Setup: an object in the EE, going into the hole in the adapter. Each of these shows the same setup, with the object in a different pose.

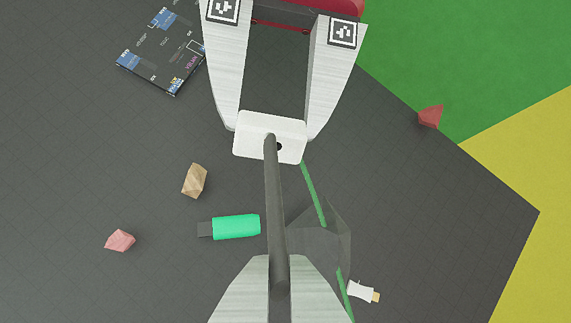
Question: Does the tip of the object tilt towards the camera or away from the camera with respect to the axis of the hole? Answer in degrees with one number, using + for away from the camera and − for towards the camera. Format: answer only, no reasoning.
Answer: -1
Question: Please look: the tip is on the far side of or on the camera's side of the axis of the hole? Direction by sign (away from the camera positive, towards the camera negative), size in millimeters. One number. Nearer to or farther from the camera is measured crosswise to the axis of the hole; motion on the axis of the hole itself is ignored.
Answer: -7.3
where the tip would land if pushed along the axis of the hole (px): x=269, y=134
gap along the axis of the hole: 1.7 mm

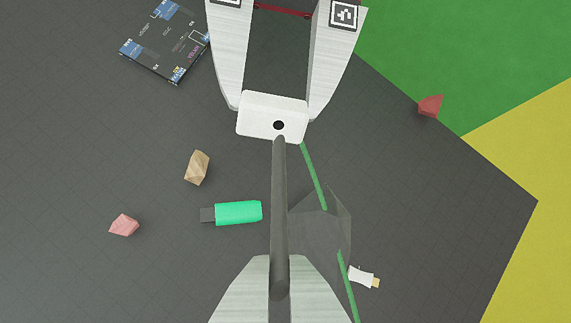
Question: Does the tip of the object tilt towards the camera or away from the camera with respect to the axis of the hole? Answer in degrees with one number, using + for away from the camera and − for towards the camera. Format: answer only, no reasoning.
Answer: 0
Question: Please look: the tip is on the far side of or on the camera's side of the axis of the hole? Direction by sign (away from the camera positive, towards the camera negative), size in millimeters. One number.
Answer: 0.0
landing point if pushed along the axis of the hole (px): x=278, y=125
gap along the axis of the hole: 11.9 mm

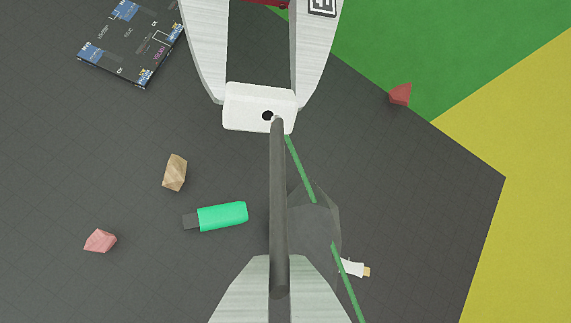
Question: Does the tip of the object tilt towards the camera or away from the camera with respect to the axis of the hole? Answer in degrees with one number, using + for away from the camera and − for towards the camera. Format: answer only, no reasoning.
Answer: -9
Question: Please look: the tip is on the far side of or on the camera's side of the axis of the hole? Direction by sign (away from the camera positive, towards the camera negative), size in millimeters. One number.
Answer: -3.7
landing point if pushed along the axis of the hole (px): x=273, y=107
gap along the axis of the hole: 10.9 mm
